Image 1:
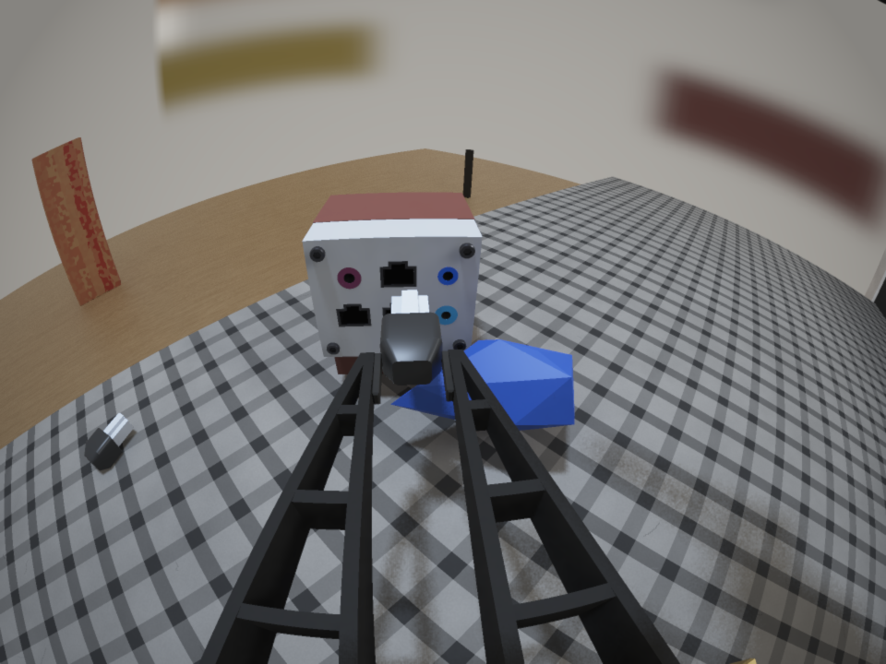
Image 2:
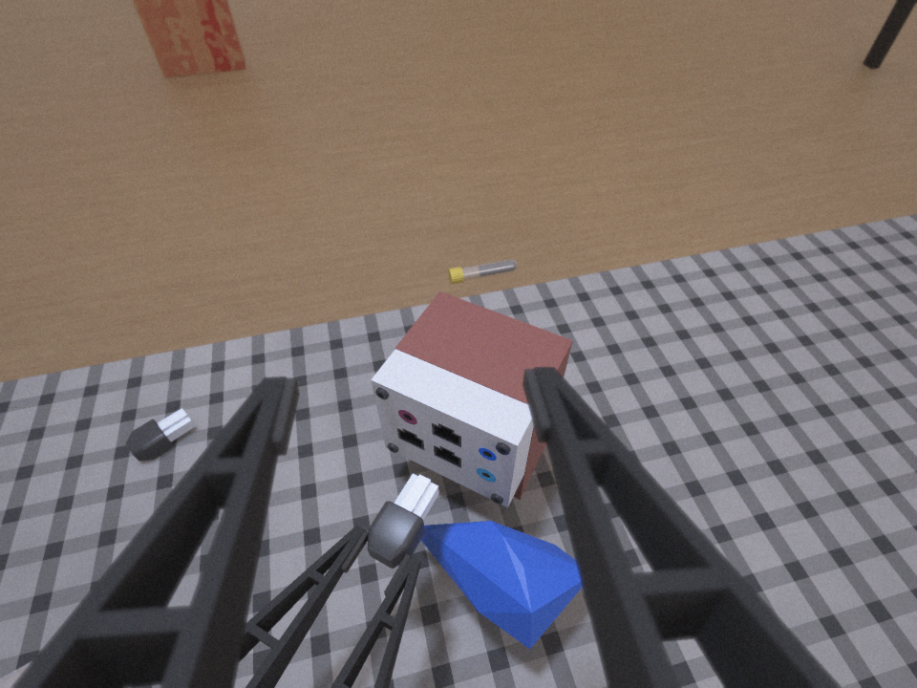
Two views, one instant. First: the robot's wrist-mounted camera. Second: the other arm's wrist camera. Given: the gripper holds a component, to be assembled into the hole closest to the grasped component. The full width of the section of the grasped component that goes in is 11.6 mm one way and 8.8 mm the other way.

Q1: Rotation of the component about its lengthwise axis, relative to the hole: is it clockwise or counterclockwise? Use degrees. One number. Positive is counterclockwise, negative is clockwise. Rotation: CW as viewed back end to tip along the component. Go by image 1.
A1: 1
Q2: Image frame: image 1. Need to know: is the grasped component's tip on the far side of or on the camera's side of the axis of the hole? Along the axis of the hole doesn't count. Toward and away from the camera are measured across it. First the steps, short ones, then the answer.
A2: Image 1: tip at x=409, y=304, hole at x=398, y=276
Image 2: tip at x=426, y=483, hole at x=446, y=435
Let g be the gap along the axis, d the offset away from image 1's camera, and s the offset to the right in image 1
s ≈ 4.2 mm
In image 1 it looks 8.9 mm out along the axis: 0.48 g + 0.88 d - 0.03 s = 8.9
In image 2 it looks 20.1 mm out along the axis: 0.9 g + 0.42 d - 0.12 s = 20.1
Solving: g = 24.3 mm, d = -3.0 mm
Answer: Camera's side
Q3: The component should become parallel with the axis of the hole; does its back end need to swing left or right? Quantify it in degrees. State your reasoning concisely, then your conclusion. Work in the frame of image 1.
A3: Tip at x=409, y=304
30 mm back along its center line: x=411, y=365
If it were straight, that would be at x=411, y=365
The difference has a component of 0.3 px right
At about 3.75 px/mm, that's 0.3 / 3.75 = 0.1 mm
Its back end leans asin(0.1 / 30) = 0° that way
Answer: 0°
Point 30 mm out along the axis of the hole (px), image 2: x=410, y=493
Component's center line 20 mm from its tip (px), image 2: x=399, y=527
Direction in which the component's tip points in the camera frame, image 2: [0.47, -0.68, 0.57]
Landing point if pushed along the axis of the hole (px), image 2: x=455, y=435
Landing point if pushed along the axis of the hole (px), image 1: x=409, y=269
